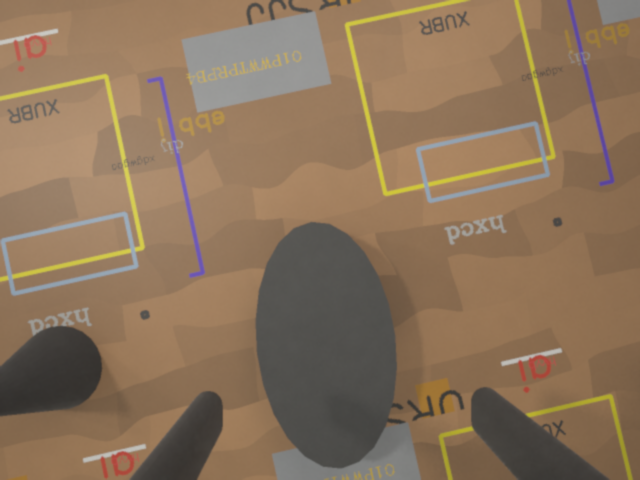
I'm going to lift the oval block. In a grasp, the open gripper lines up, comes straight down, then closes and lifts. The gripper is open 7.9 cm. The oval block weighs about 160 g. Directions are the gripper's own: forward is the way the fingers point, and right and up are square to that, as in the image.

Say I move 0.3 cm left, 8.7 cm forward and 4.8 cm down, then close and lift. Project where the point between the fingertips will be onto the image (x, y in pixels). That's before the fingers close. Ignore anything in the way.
(329, 442)

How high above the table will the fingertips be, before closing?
0.7 cm

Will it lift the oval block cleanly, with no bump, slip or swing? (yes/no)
no
